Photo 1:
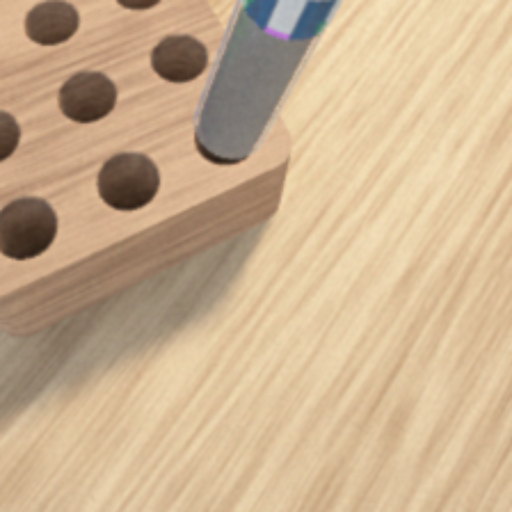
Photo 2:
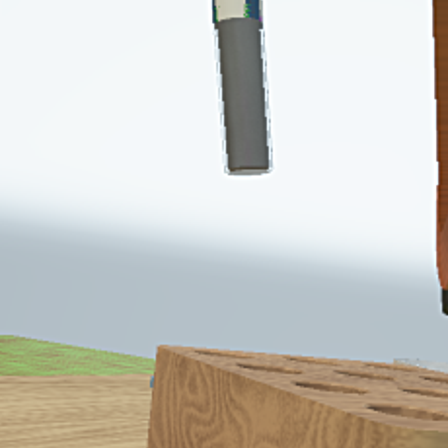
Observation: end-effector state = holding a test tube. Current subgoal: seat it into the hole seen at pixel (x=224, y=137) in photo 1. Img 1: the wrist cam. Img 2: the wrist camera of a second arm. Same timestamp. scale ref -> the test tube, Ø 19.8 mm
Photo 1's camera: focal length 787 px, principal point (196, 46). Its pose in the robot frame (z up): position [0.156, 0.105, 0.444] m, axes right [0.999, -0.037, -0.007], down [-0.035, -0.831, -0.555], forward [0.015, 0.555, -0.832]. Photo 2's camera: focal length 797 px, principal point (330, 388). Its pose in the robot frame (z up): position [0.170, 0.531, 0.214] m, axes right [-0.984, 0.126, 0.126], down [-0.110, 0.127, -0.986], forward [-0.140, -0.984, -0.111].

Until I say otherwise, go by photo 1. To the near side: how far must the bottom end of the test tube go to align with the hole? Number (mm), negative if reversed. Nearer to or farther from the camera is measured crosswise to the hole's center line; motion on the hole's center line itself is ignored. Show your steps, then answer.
Photo 1: bottom at (229, 126), hole at (224, 137)
Photo 2: bottom at (249, 172), hole at (223, 353)
Let g be the gap along the axis, d the offset away from photo 1's camera, and s the offset to the right in photo 1
s ≈ 1.3 mm
In photo 1 it looks 2.9 mm out along the axis: 0.46 g + 0.89 d = 2.9
In photo 2 it looks 73.1 mm out along the axis: 1.0 g - 0.08 d + 0.01 s = 73.1
Solving: g = 70.4 mm, d = -33.1 mm
Answer: -33.1
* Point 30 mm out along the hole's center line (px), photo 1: (226, 95)
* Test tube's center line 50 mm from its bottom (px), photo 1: (280, 16)
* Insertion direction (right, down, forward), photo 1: [0.01, 0.55, 0.83]
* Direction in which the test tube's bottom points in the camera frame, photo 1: [-0.18, 0.55, 0.82]
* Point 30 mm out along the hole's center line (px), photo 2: (232, 272)
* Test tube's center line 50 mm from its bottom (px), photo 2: (239, 42)
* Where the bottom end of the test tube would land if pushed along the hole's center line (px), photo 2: (229, 347)
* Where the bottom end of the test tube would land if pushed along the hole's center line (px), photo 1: (223, 224)
